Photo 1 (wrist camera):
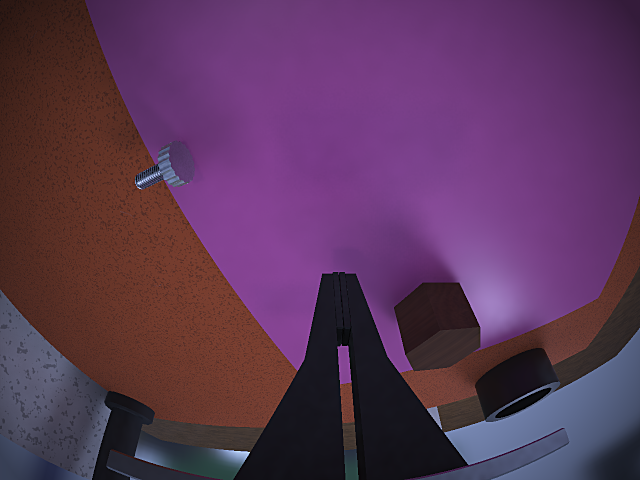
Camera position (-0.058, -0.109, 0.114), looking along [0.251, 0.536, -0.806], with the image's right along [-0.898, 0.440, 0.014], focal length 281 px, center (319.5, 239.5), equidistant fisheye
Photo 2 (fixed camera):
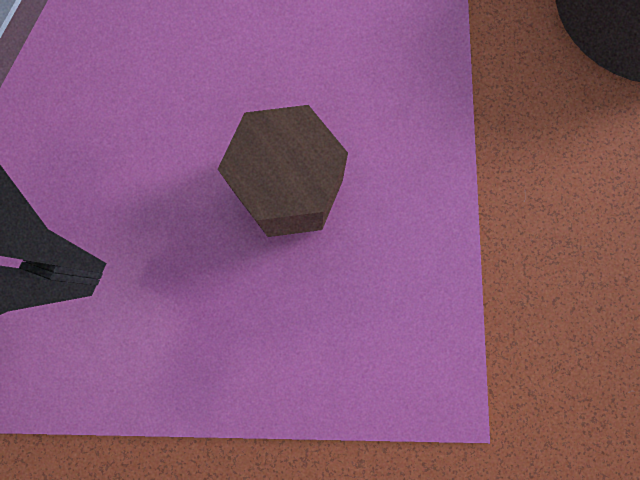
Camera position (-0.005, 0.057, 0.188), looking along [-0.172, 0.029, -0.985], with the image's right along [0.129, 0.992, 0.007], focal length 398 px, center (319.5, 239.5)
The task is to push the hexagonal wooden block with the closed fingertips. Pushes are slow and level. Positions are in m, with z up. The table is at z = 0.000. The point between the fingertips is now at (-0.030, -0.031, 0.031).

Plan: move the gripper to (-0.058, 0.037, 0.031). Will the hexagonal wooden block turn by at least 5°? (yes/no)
no

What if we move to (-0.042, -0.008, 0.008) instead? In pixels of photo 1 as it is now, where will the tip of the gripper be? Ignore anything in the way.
(373, 270)

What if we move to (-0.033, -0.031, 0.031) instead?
(345, 278)
